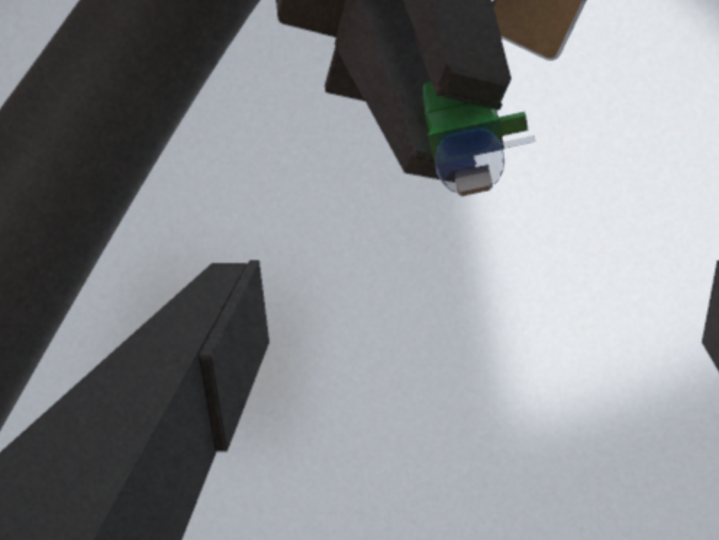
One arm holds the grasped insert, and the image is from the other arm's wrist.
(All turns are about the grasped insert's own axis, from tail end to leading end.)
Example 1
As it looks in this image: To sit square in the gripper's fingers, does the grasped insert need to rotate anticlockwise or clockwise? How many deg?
31.7° clockwise
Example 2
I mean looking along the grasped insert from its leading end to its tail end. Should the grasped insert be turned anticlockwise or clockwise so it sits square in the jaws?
clockwise
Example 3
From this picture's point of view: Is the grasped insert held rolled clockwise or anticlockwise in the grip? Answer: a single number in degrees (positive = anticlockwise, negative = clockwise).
31.7
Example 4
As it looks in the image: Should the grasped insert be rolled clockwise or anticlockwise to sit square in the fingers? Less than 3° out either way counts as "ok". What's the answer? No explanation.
clockwise
